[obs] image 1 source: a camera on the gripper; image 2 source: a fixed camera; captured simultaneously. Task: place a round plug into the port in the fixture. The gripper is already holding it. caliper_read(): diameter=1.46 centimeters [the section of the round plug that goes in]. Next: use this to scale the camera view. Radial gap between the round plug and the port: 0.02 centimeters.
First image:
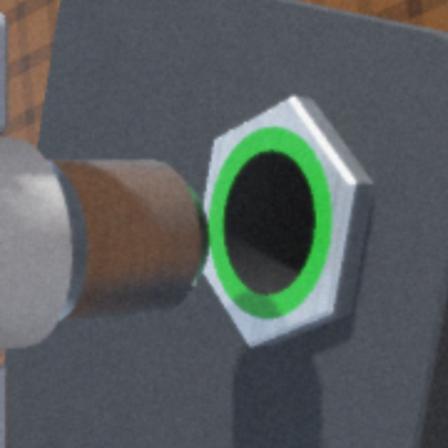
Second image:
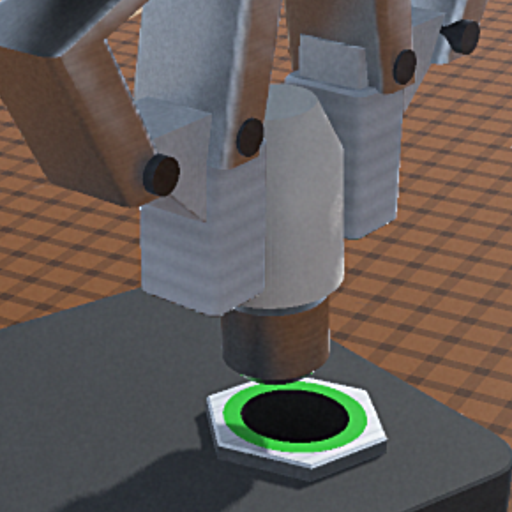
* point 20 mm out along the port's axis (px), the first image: [53, 212]
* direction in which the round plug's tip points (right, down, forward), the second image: [0.09, 0.85, 0.52]

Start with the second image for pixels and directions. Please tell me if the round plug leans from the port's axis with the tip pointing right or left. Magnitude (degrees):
right, 4°
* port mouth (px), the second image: [294, 415]
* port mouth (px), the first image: [268, 222]
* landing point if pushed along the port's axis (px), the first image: [252, 237]
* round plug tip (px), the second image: [276, 365]

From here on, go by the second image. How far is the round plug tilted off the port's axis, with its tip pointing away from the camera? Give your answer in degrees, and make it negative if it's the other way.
3
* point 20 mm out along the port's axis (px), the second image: [302, 285]
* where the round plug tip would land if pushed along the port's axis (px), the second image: [273, 413]
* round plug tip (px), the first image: [179, 235]
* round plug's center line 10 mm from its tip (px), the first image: [66, 240]
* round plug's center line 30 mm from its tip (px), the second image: [270, 163]
